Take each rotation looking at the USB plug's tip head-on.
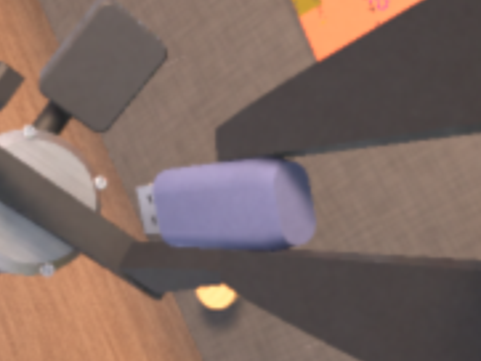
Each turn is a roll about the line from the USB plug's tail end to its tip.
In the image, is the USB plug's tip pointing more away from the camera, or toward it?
Away
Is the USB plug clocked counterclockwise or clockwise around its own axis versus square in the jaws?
Clockwise
